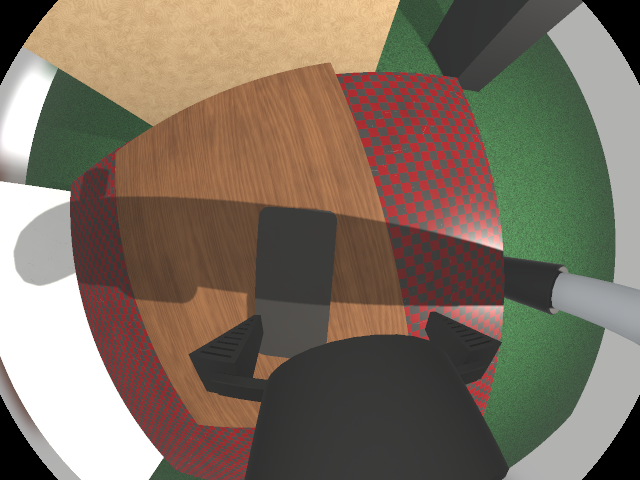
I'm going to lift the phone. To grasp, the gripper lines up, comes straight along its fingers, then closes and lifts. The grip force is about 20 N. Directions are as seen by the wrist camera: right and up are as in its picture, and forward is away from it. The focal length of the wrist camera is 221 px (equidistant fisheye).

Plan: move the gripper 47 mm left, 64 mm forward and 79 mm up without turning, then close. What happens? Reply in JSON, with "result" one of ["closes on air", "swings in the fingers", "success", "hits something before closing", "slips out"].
{"result": "closes on air"}

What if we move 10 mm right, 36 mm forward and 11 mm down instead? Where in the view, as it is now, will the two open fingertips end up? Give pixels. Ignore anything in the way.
(286, 321) and (417, 317)

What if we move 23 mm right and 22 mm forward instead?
(301, 314) and (440, 308)

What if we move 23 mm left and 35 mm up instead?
(225, 269) and (399, 271)

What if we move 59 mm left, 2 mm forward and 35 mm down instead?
(194, 356) and (340, 370)
